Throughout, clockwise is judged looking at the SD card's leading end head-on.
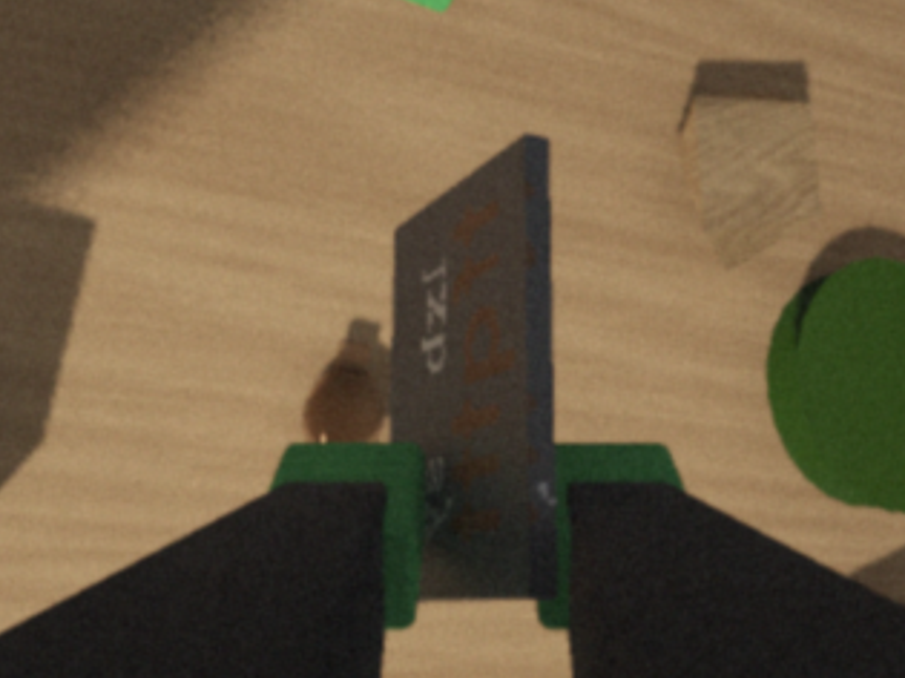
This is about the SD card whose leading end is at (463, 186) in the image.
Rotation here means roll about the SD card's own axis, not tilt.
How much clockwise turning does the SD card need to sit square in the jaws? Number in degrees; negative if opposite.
26.5
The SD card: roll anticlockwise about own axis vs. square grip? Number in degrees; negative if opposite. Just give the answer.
26.5
